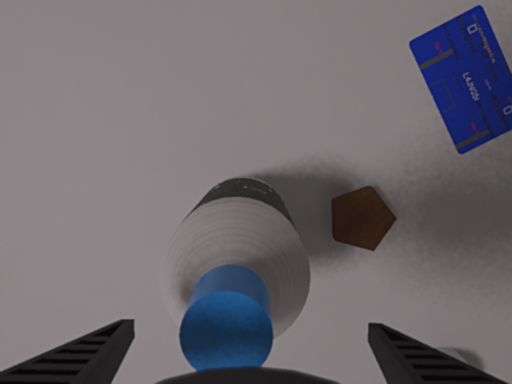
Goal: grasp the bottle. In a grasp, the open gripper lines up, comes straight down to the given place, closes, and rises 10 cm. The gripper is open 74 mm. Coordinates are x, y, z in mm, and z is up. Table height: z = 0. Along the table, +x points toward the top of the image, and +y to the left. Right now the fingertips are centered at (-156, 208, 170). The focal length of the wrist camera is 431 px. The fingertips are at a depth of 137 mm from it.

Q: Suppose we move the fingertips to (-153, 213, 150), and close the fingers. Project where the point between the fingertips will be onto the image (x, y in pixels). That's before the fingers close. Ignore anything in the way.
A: (236, 298)

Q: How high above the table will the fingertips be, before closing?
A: 150 mm

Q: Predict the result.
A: It's held firmly, and lifts cleanly.

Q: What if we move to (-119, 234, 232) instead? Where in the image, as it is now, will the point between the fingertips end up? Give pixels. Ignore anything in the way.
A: (88, 282)

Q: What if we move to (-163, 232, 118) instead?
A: (196, 290)

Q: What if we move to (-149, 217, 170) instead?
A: (222, 308)
